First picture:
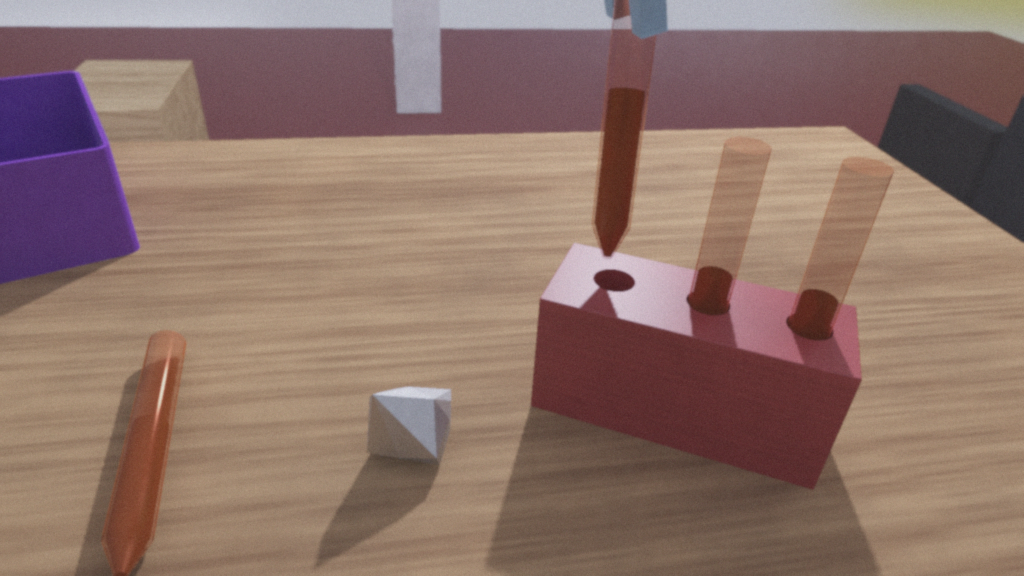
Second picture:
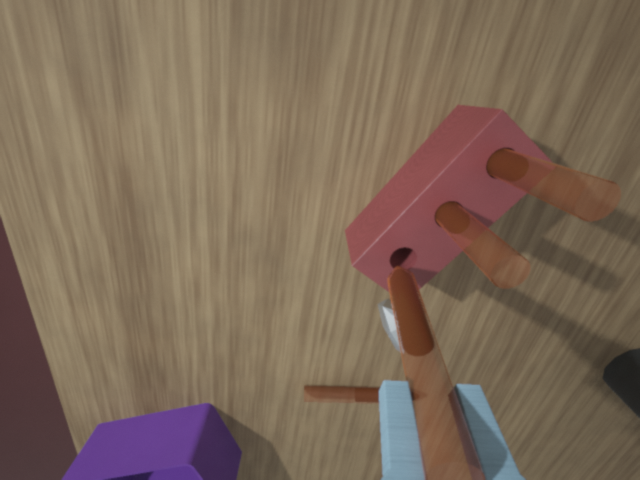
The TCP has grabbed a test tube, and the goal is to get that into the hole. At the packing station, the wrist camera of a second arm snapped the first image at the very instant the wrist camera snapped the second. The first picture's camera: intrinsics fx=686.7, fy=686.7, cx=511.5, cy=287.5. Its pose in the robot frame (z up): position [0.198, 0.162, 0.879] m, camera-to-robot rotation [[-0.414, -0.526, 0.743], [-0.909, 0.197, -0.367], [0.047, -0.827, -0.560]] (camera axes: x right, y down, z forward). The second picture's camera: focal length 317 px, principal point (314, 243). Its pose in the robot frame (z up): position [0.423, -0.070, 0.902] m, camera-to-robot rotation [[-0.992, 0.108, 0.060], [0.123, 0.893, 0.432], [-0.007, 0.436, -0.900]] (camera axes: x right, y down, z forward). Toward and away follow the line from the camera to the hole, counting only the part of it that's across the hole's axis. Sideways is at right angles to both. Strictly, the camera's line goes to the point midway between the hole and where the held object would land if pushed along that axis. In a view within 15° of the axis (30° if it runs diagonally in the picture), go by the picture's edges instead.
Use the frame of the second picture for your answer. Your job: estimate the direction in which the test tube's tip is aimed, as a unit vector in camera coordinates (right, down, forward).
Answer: [0.11, -0.41, 0.91]
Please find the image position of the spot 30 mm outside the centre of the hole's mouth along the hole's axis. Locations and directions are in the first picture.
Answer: (624, 211)
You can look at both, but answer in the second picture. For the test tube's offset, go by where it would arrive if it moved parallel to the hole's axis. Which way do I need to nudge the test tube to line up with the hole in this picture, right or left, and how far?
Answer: Right, 5 mm
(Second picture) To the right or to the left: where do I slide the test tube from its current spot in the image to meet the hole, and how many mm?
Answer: To the right, 5 mm
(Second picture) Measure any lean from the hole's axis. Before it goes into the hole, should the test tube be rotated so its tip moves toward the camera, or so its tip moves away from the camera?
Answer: It should be rotated so its tip moves toward the camera.
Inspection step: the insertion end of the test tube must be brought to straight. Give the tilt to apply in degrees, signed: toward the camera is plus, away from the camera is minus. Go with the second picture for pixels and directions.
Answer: 4°
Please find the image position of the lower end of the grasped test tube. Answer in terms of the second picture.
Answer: (398, 268)
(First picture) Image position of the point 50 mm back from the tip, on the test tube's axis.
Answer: (622, 129)
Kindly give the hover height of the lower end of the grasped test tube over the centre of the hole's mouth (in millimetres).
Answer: 8 mm
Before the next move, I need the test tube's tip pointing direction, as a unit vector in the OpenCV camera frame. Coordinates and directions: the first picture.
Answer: [-0.04, 0.88, 0.47]
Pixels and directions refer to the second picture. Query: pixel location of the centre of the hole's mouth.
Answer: (403, 259)
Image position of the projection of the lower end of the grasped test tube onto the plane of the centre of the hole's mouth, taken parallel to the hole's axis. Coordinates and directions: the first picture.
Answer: (604, 274)
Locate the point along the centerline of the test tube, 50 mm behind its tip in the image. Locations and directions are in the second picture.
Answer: (412, 323)
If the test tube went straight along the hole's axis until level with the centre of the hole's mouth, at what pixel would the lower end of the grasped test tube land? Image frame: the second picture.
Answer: (395, 262)
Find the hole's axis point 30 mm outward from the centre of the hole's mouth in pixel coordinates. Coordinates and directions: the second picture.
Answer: (417, 287)
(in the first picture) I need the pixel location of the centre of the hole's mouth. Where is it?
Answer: (614, 280)
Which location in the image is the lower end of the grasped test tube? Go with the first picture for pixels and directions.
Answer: (607, 257)
